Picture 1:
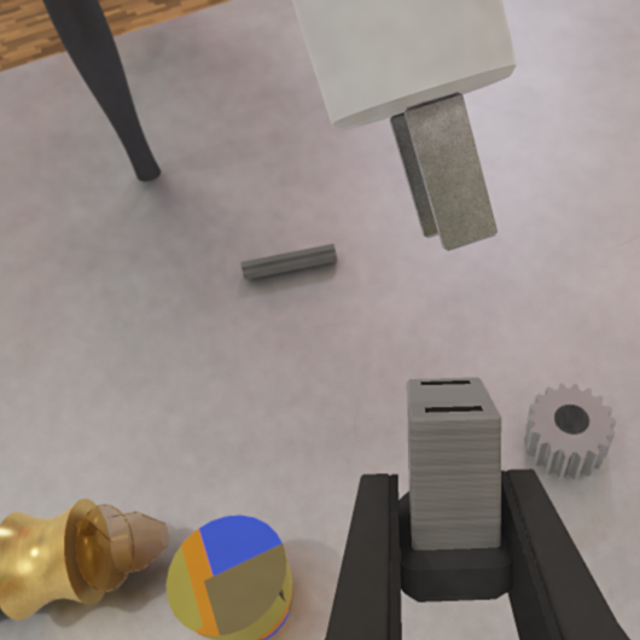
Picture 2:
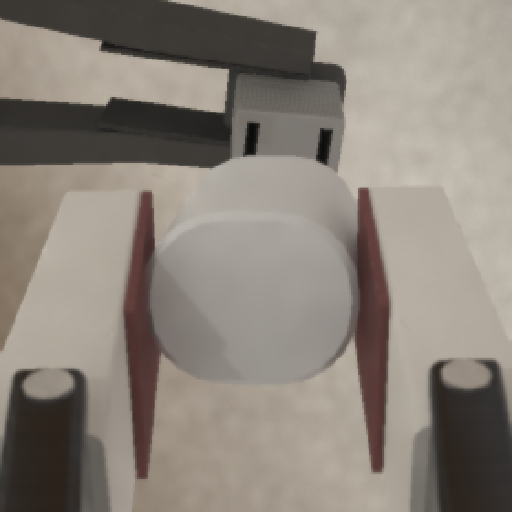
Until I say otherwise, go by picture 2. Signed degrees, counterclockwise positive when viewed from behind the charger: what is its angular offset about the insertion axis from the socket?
+7
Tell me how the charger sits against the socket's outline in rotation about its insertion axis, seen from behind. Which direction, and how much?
Counterclockwise, 7 degrees
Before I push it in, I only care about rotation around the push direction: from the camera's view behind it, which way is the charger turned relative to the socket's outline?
Counterclockwise
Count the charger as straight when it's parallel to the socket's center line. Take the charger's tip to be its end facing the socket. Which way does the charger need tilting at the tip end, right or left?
Left
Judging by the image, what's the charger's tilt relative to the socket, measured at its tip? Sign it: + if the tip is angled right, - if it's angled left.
4°
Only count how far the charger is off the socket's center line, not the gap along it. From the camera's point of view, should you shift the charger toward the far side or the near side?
The near side
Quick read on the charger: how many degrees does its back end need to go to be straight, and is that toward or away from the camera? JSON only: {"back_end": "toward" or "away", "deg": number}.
{"back_end": "away", "deg": 17}
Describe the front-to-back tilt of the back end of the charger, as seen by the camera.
Leaning toward the camera
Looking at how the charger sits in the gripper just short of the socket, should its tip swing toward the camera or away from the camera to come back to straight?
Its tip should swing 17° toward the camera.
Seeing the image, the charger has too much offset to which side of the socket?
The left
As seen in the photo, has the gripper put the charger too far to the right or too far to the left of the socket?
It has put it too far to the left.
